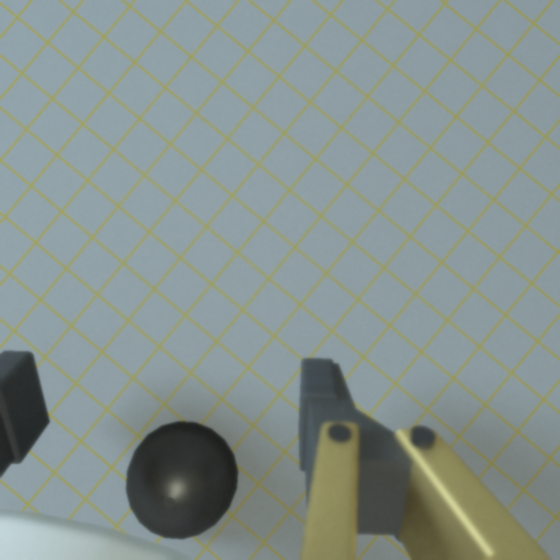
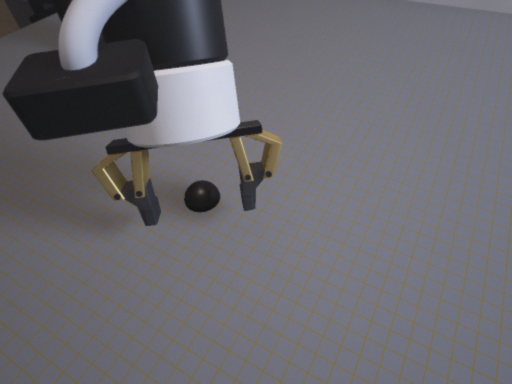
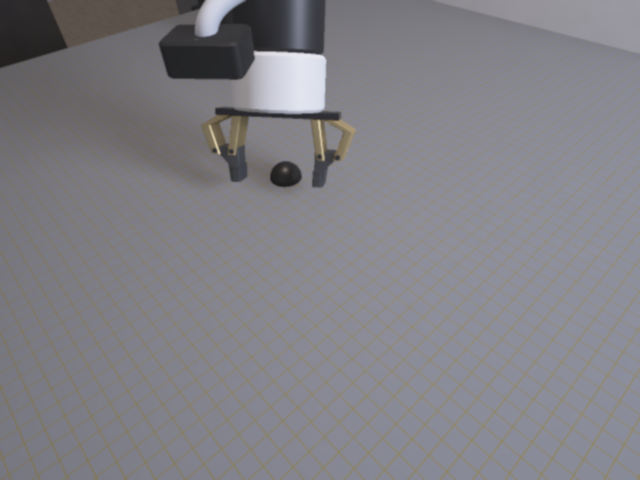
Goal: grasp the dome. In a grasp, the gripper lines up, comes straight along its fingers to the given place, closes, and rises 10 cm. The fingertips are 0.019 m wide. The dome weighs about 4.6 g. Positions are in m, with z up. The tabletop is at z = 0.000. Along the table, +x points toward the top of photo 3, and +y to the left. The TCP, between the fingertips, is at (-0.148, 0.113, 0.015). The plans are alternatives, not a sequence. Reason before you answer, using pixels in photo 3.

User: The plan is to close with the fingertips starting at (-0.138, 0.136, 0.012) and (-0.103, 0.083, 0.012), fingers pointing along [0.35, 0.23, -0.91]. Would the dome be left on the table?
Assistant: Open fingertips: (254, 179) and (313, 155)
Their height above the table: 0.012 m
Way in: clear.
The fingers overlap it by 0.005 m from their tips.
They meet a corner or a slope.
That's too steep for friction to hold.
Answer: Yes

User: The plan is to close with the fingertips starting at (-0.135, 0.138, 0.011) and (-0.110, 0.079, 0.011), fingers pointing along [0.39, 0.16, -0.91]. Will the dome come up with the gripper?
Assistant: Open fingertips: (252, 178) and (316, 160)
Their height above the table: 0.011 m
Way in: clear.
The fingers overlap it by 0.005 m from their tips.
They meet a corner or a slope.
That's too steep for friction to hold.
Answer: No.
